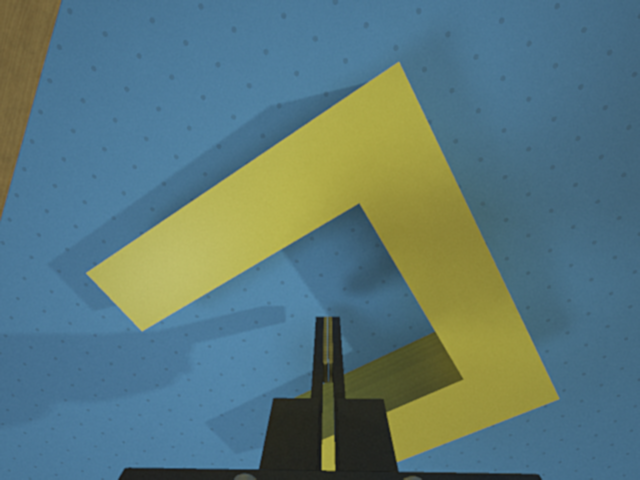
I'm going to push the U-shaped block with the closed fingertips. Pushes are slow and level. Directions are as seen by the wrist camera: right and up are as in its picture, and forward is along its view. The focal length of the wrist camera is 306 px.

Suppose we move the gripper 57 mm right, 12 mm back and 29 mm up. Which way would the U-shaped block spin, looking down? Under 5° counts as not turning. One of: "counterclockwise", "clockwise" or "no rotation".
no rotation
